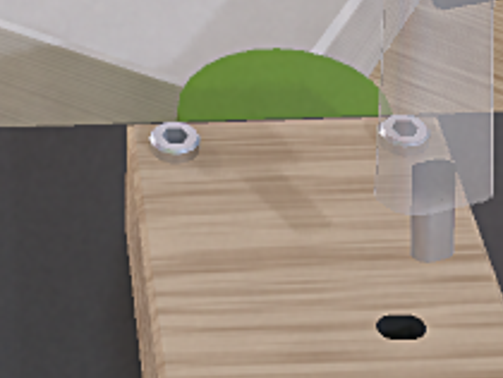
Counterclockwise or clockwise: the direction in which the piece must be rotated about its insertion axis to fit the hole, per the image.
clockwise
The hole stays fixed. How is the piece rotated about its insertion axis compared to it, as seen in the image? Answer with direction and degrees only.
counterclockwise 21 degrees
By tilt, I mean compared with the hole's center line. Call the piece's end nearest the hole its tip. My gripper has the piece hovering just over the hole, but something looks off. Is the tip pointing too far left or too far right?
Too far right.
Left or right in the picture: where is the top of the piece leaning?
Left
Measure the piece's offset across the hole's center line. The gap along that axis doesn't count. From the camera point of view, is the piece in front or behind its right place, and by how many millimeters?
Behind, 0.6 mm
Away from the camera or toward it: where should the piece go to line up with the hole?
Toward it
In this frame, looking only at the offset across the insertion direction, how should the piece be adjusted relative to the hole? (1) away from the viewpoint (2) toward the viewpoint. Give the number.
2
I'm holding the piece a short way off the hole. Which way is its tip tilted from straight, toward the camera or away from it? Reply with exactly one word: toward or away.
toward
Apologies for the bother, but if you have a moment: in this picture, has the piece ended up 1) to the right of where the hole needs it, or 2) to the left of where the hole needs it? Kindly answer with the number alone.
1
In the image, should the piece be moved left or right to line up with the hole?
Left
